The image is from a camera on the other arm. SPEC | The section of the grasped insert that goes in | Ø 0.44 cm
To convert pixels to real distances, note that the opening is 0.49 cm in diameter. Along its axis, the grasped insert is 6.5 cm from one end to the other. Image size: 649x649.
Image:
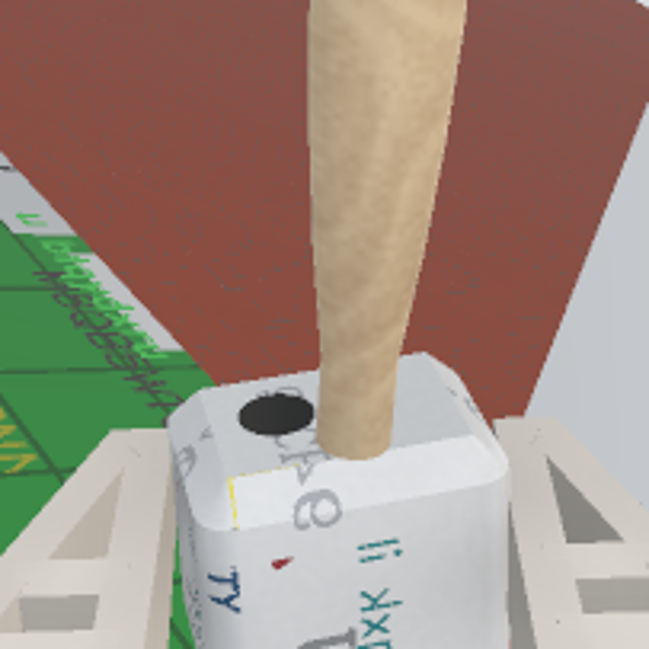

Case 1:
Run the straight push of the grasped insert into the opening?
No. Swing the grasped insert's tail end 6.6° left and 3.9° toward the camera, pivoting on its tip. Shift the grasped insert 4 mm left and 9 mm away from the camera. Then guide it straight in.
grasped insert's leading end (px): [352, 442]
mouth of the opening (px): [276, 414]
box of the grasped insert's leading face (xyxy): [315, 423, 390, 461]
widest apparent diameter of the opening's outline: 78 px
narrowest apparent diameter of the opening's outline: 42 px
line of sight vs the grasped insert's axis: 61.2°
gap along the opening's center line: 3 mm
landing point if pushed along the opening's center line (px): [355, 488]
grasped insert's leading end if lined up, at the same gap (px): [273, 370]
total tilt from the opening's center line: 7.7°
